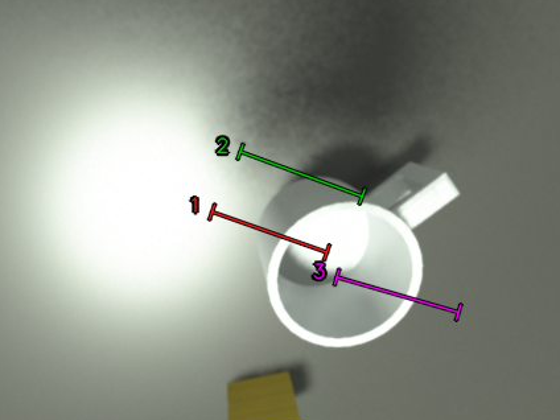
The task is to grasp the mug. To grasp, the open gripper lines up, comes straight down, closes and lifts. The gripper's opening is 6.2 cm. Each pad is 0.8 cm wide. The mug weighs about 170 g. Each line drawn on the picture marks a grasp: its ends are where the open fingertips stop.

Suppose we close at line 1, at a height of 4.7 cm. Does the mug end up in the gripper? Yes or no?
Yes
